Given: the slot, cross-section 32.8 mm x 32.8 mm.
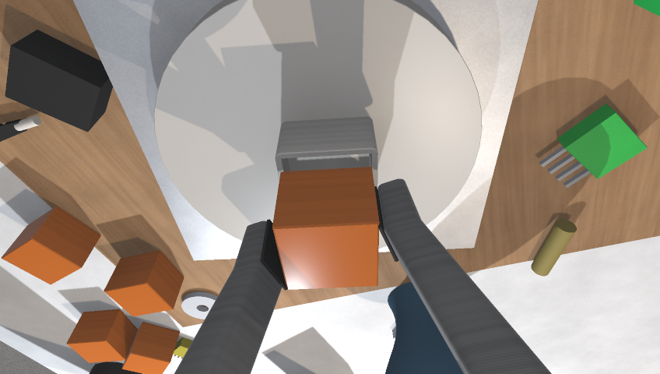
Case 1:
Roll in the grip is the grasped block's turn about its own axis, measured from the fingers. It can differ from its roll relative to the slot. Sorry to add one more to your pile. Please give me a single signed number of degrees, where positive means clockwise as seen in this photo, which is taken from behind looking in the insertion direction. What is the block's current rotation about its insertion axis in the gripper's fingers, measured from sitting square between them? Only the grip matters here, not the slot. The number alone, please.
19
